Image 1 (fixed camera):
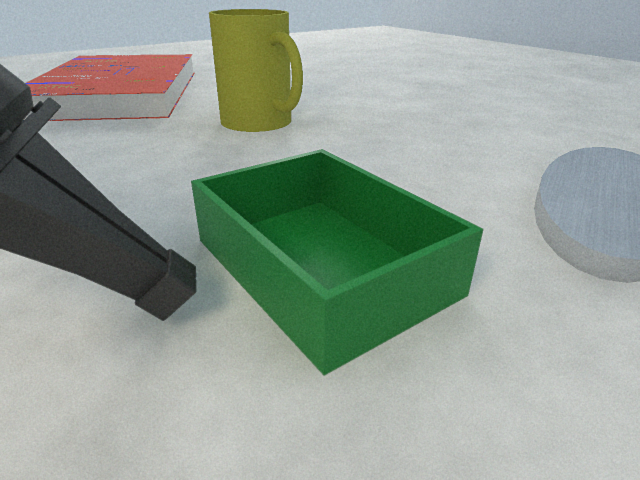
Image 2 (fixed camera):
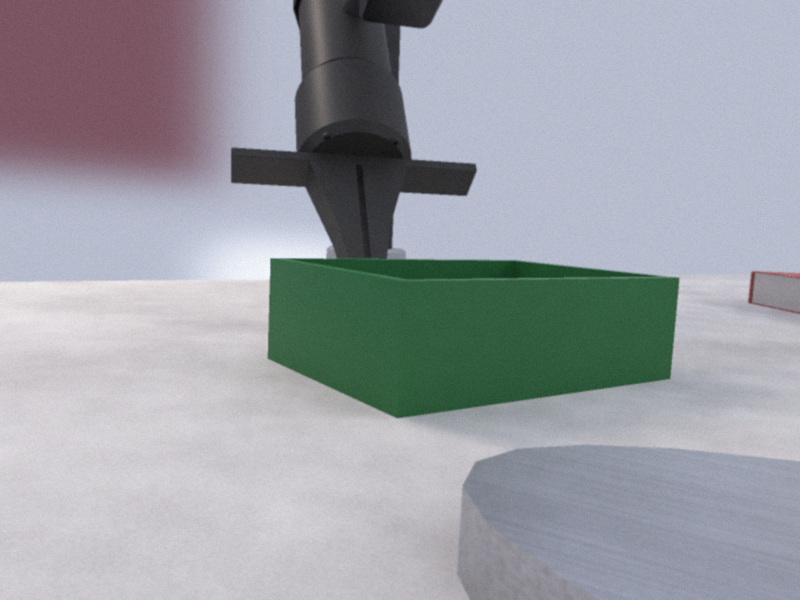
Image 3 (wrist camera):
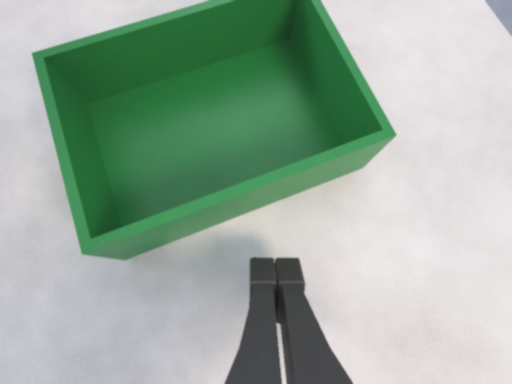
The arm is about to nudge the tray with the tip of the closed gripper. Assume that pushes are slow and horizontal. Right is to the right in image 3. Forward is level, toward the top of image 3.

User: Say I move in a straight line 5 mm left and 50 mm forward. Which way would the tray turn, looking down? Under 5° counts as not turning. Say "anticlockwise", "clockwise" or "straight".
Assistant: anticlockwise

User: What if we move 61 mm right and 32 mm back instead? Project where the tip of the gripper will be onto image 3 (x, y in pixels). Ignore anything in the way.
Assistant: (433, 362)
